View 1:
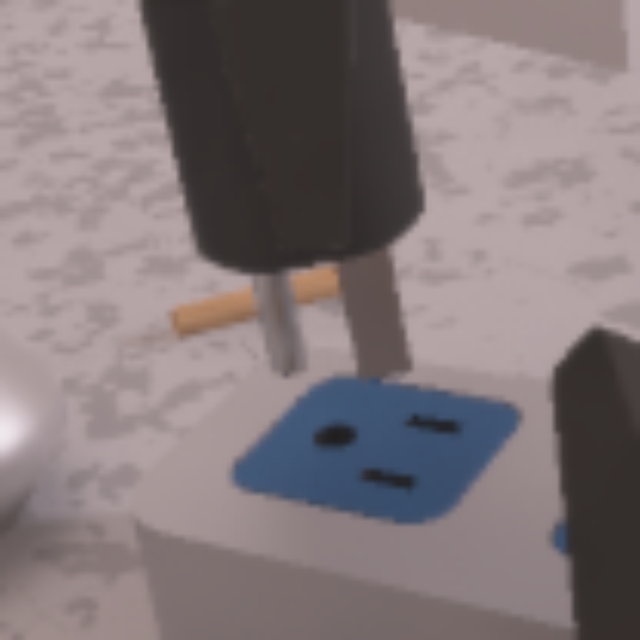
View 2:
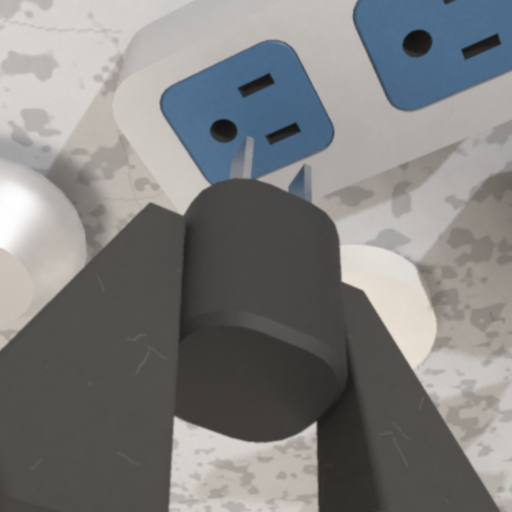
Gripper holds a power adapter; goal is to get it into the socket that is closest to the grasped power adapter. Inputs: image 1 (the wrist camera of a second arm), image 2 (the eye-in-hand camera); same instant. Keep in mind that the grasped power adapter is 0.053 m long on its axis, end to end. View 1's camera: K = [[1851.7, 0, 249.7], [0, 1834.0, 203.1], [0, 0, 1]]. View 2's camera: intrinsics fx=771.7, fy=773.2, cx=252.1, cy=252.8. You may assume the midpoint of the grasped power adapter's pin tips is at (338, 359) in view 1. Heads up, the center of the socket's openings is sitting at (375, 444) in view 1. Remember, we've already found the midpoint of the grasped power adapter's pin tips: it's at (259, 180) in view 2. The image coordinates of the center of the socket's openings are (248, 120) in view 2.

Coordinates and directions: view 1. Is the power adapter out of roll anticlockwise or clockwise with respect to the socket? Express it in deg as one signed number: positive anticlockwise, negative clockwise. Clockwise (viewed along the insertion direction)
34.8

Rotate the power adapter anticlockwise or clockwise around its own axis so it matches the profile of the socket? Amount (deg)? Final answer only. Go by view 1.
34.8° clockwise

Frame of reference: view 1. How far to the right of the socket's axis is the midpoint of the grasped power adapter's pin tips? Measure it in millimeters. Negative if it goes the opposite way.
-2.9

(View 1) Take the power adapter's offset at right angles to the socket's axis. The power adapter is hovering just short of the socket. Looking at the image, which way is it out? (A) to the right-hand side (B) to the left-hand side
B

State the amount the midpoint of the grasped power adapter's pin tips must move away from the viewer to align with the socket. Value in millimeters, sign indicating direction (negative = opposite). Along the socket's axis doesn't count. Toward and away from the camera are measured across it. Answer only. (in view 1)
4.4

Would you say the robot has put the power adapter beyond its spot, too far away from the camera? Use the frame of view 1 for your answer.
No

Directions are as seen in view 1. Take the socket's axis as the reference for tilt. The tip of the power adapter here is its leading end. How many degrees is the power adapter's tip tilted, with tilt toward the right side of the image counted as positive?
2.3°

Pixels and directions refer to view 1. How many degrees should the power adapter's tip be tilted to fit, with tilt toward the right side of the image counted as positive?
-2.3°

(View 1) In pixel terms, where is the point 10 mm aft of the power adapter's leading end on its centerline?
(322, 286)

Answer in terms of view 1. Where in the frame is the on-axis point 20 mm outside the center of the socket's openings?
(354, 306)

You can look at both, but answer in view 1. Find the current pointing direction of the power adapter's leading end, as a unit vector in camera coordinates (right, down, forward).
[0.20, 0.90, 0.39]

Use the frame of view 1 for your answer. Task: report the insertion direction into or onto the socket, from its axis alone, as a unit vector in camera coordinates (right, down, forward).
[0.16, 0.90, 0.42]

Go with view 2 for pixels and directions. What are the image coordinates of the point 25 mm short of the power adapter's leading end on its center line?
(253, 263)

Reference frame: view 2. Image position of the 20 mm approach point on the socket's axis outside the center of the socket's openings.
(247, 173)

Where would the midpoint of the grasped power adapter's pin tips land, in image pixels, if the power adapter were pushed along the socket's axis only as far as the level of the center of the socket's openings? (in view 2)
(259, 139)

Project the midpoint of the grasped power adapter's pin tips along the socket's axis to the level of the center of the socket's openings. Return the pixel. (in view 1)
(355, 466)

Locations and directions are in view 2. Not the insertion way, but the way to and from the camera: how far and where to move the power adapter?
4.7 mm closer to the camera

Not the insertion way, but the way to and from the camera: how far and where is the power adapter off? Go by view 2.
4.7 mm too far from the camera
